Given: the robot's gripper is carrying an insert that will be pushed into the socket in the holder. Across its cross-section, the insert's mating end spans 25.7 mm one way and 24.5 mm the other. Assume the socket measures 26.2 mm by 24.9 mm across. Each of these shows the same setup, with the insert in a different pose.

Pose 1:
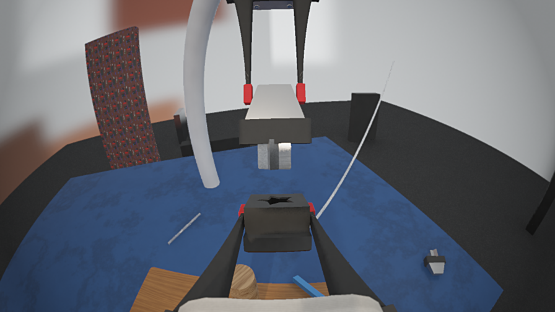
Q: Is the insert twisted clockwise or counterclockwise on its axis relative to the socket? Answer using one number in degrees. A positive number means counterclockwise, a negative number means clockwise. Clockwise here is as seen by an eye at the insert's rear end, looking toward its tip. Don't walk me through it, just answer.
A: 0.0
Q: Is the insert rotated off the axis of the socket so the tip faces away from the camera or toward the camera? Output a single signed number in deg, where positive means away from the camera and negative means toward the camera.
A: 0.0
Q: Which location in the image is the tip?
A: (275, 168)
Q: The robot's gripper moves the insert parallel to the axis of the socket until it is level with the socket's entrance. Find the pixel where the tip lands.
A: (276, 199)

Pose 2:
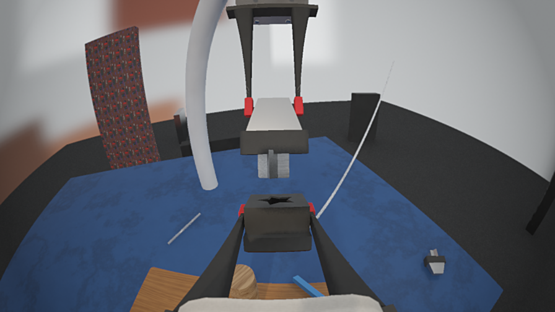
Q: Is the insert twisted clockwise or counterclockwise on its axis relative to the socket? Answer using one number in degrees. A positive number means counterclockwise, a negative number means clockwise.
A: 0.0
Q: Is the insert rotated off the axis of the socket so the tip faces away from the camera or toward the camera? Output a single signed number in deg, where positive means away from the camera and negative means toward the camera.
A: -2.8
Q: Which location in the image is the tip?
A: (275, 177)
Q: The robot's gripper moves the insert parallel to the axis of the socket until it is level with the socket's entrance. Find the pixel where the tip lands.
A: (275, 197)

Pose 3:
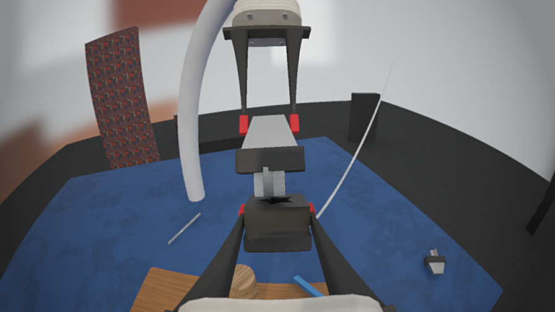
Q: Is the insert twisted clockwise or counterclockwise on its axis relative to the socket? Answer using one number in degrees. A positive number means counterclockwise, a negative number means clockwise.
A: -4.0
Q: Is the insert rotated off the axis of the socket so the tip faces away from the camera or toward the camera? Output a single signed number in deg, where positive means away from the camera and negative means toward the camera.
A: -11.4
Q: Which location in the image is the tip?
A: (271, 196)
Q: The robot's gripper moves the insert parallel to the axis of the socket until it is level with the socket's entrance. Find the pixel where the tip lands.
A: (271, 199)

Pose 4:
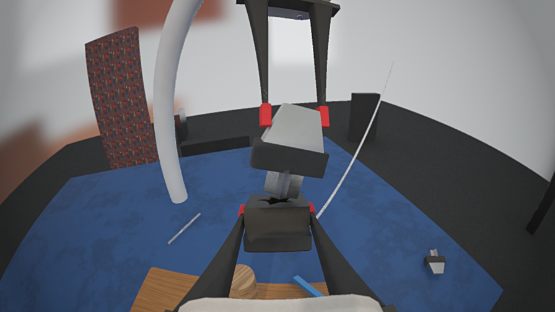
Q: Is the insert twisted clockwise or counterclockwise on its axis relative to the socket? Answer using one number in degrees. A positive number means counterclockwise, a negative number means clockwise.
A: 12.3
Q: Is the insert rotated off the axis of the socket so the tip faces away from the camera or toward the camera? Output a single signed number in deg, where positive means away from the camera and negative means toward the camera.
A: 10.4
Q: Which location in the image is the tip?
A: (280, 193)
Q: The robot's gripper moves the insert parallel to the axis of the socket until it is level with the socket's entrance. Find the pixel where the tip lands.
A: (281, 201)

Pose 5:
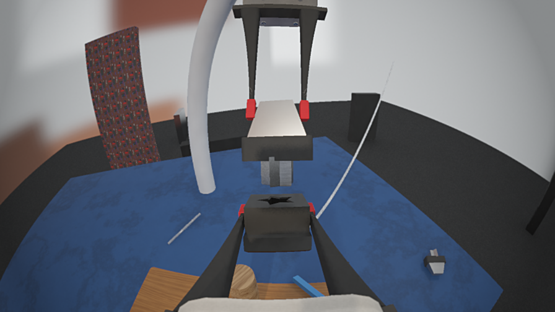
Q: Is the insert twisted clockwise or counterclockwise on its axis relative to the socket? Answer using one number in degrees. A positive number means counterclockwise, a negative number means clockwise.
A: -10.0
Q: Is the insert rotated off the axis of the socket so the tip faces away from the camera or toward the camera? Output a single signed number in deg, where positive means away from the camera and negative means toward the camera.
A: 0.0
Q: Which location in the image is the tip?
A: (278, 184)
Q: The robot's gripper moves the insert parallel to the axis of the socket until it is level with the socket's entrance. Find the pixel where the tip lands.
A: (278, 199)

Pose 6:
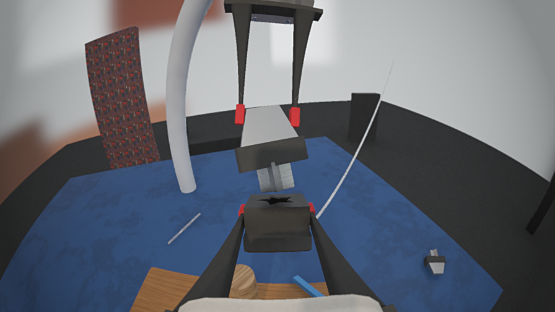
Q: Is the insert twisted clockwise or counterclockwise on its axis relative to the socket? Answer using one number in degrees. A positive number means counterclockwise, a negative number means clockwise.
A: 13.6
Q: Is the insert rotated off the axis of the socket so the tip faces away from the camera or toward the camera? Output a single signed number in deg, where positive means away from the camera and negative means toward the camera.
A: -0.6
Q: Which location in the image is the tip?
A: (278, 189)
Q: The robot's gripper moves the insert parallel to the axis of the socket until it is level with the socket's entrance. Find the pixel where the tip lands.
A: (278, 199)
